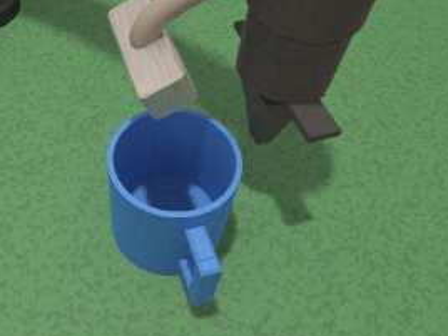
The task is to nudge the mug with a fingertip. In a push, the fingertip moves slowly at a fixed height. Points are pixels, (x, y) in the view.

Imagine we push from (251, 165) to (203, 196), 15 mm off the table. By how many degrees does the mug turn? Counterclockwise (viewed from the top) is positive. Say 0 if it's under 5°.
0
